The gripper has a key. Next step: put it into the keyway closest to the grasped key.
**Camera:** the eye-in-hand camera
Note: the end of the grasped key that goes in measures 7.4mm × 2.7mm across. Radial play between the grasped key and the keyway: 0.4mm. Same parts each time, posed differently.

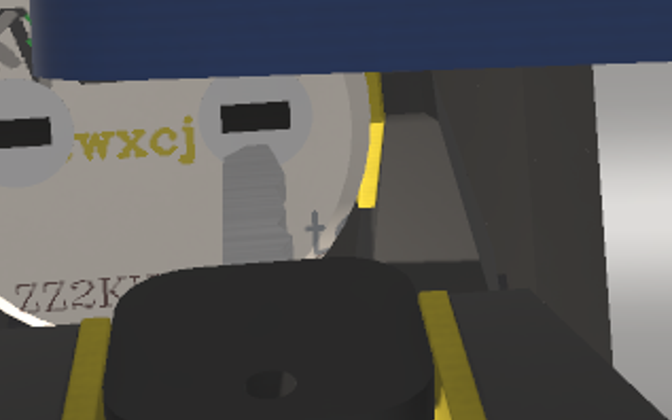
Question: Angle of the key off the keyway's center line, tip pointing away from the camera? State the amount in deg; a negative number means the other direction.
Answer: 0
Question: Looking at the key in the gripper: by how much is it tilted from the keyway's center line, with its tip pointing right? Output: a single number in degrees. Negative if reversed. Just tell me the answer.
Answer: 0
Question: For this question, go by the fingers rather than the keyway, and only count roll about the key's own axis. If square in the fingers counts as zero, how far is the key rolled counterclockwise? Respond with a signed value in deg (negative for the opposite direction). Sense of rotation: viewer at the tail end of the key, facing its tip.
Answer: 0

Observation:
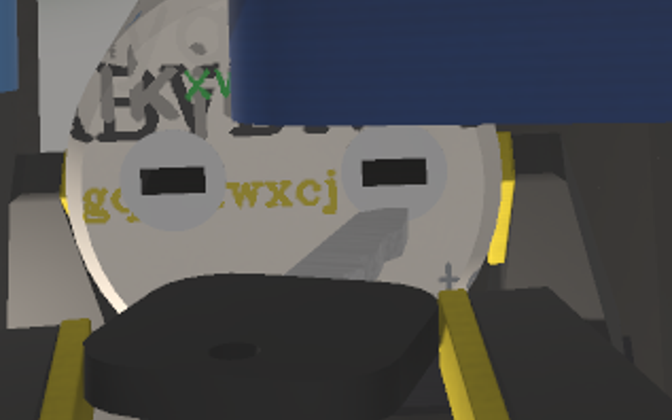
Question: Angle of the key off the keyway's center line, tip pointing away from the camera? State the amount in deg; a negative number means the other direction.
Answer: 9
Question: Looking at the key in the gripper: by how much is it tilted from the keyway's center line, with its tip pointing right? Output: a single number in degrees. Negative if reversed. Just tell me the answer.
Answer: 16
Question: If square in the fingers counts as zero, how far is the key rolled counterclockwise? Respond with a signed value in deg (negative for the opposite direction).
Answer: -2
